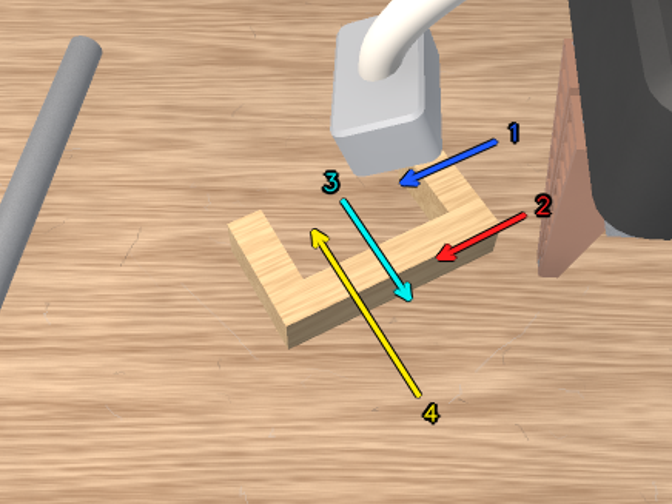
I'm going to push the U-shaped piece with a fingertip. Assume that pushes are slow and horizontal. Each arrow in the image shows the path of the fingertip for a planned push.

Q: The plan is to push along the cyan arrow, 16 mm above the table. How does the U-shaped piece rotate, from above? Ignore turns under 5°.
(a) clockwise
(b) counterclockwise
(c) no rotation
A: c
